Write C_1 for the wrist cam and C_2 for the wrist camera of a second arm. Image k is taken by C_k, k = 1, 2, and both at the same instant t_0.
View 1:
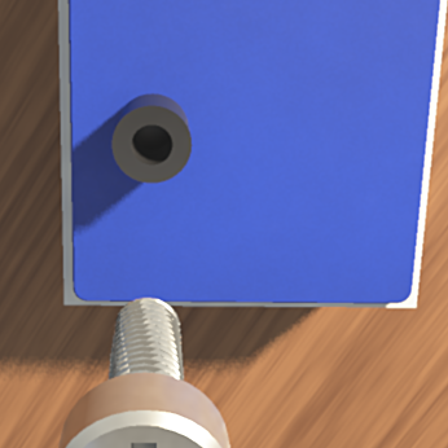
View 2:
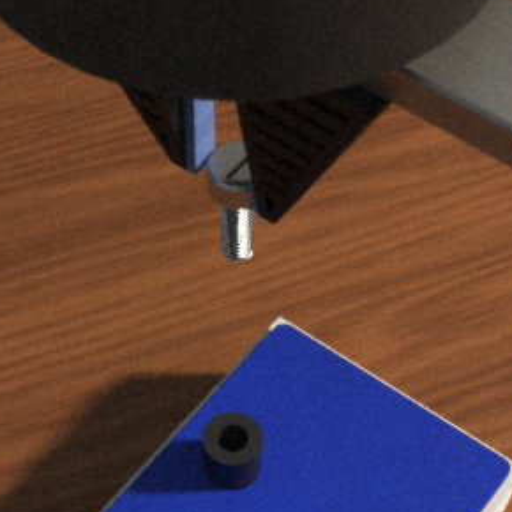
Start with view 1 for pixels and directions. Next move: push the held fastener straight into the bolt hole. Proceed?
Yes. It's lined up and straight, so push it straight in.
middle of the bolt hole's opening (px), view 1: (152, 144)
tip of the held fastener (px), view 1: (147, 326)
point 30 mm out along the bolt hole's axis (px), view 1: (150, 193)
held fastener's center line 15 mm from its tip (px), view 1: (144, 425)
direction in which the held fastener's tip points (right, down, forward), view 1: [-0.01, -0.23, 0.97]
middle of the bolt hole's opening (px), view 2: (232, 438)
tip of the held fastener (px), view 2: (237, 249)
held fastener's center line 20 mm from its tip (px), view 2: (239, 173)
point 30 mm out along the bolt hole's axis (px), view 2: (234, 369)
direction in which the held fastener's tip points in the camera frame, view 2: [0.01, 0.48, 0.88]
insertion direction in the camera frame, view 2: [0.01, 0.48, 0.88]
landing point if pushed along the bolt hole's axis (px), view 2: (232, 438)
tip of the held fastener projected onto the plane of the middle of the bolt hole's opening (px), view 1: (151, 145)
